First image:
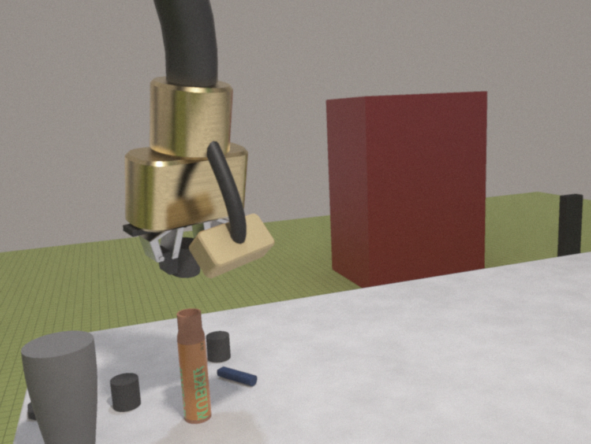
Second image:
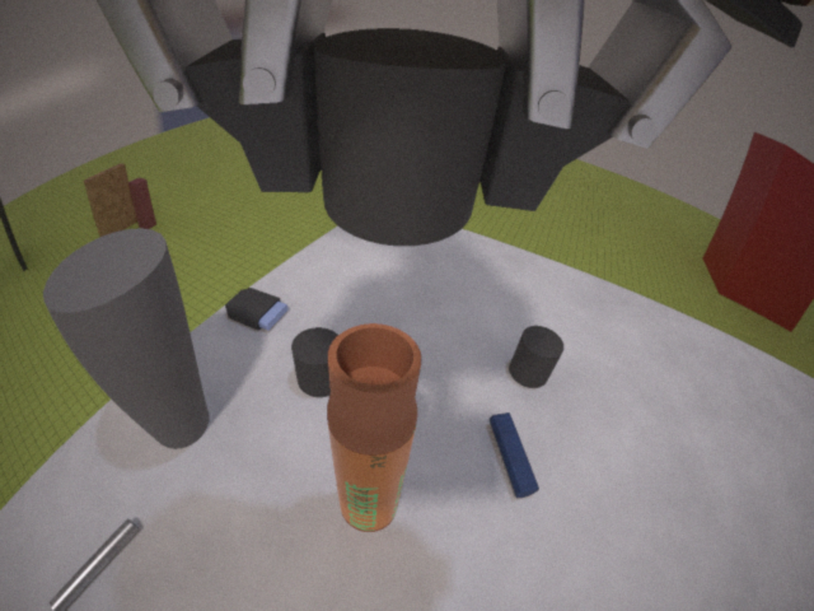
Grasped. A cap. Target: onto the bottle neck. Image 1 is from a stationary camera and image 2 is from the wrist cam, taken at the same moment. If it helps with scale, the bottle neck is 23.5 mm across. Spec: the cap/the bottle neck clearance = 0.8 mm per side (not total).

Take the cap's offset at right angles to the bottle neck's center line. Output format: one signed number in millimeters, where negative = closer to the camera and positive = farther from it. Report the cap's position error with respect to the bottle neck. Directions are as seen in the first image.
5
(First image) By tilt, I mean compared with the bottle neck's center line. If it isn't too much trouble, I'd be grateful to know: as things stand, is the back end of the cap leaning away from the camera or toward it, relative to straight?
Toward
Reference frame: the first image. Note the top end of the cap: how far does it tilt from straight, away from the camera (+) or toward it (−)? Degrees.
-11°
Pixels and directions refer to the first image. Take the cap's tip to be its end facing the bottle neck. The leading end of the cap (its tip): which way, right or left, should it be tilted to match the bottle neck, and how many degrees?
Right, 6°
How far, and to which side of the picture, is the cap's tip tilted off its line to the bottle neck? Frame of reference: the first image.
6° to the left
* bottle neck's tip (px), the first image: (188, 312)
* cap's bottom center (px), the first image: (184, 271)
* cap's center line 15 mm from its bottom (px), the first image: (185, 257)
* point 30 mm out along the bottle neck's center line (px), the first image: (186, 282)
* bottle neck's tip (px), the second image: (375, 354)
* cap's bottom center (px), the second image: (398, 196)
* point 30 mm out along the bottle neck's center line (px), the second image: (381, 248)
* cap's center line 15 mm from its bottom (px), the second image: (404, 126)
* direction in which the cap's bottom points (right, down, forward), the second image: [-0.08, 0.61, 0.79]
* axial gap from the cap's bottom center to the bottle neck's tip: 40 mm
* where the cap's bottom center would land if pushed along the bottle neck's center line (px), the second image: (385, 343)
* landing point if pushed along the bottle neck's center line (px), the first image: (188, 310)
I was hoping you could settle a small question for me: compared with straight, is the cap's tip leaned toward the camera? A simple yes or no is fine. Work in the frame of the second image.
No
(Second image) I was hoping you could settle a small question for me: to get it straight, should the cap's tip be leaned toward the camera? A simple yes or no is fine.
Yes
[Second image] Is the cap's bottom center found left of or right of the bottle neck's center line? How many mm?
3 mm right
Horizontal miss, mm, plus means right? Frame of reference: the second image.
3 mm
